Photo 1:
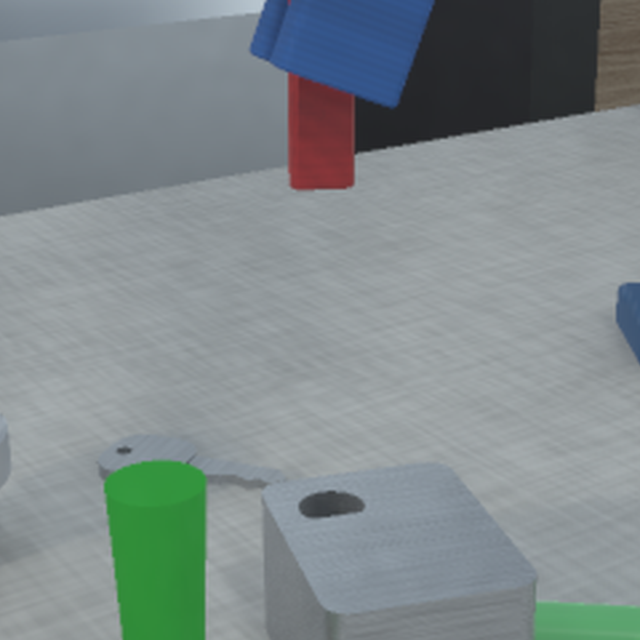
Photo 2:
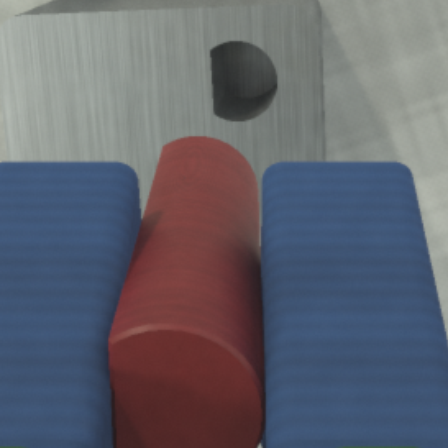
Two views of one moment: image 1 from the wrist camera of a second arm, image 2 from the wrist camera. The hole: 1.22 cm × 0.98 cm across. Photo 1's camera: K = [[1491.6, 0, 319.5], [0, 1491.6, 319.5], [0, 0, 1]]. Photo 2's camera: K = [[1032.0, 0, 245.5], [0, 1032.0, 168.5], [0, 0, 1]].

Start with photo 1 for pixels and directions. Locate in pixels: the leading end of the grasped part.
[321, 186]
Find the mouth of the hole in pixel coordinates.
[331, 506]
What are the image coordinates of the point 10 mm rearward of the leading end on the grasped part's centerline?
[321, 127]
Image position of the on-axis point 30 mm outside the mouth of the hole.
[329, 354]
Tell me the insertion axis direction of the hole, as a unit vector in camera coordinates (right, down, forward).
[0.01, 0.94, 0.35]
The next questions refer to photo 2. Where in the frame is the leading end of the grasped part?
[198, 193]
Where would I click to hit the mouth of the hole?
[236, 81]
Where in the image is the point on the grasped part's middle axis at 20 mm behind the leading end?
[186, 278]
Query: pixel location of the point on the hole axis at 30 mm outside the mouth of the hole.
[214, 127]
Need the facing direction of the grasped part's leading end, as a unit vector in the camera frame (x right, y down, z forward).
[0.00, -0.30, 0.96]
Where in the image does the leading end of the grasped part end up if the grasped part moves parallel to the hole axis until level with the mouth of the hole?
[249, 77]
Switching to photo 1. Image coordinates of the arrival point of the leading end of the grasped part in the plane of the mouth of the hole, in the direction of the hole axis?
[325, 502]
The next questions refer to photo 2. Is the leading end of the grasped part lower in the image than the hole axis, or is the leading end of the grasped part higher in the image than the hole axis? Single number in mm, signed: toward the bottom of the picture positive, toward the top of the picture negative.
-1
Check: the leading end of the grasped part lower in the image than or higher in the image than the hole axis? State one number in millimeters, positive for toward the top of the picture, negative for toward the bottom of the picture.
1
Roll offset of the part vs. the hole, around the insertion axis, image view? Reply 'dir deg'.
cw 3
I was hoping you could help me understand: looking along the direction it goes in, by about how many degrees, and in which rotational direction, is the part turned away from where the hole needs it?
3° clockwise
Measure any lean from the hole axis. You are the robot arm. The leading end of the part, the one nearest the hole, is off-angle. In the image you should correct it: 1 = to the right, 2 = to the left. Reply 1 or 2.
1
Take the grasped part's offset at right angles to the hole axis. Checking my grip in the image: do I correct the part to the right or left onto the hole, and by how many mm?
Left, 2 mm
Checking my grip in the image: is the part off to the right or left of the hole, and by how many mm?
Right, 2 mm
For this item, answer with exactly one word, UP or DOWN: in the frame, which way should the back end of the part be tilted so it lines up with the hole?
UP
